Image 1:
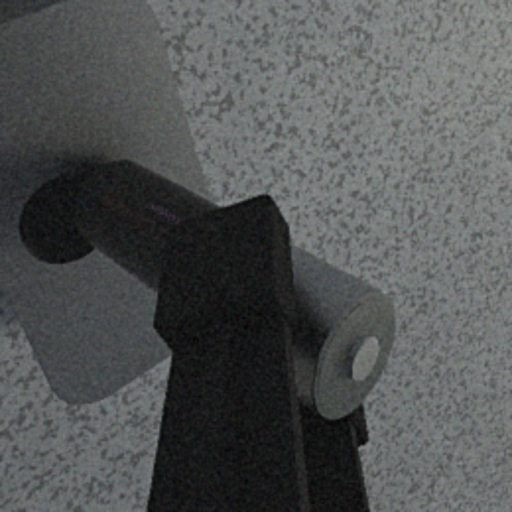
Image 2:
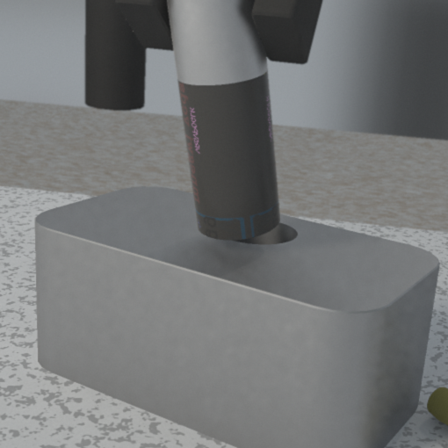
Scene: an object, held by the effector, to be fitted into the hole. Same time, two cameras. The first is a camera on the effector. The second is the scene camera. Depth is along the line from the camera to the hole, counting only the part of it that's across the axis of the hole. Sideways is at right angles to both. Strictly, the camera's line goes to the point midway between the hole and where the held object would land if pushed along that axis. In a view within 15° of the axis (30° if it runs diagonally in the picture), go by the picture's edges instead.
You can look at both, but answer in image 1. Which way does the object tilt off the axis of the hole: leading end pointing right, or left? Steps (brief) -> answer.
Leading end at (114, 202)
50 mm back along its center line: (267, 298)
If it were straight, that would be at (222, 312)
The difference has a component of 45.0 px right
At about 5.93 px/mm, that's 45.0 / 5.93 = 7.6 mm
Its back end leans asin(7.6 / 50) = 9° that way, so its leading end points left
Answer: left
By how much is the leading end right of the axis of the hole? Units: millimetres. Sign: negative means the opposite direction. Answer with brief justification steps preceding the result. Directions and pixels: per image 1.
Leading end at (114, 202), hole at (68, 219)
Gap along the axis ≈ 4.7 mm
Pushed straight in, it lands at (107, 195)
Its miss has a component of 45.2 px right
Scale that way ≈ 4.46 px/mm
Offset = 45.2 / 4.46 = 10.1 mm
Answer: 10.1
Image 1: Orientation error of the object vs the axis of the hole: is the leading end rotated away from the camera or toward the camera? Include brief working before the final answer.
Leading end at (114, 202)
50 mm back along its center line: (267, 298)
If it were straight, that would be at (222, 312)
The difference has a component of 26.6 px away from the camera
At about 4.27 px/mm, that's 26.6 / 4.27 = 6.2 mm
Its back end leans asin(6.2 / 50) = 7° that way, so its leading end points toward the camera
Answer: toward
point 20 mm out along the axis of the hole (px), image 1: (97, 257)
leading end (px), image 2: (239, 223)
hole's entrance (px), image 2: (256, 230)
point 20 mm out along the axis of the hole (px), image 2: (261, 156)
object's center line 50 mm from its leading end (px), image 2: (216, 20)
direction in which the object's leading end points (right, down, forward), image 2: [0.09, 0.89, 0.44]
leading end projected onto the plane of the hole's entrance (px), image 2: (237, 240)
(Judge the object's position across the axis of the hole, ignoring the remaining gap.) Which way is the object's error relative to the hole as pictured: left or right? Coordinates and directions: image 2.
Left
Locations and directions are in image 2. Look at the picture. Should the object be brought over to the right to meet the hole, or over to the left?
right
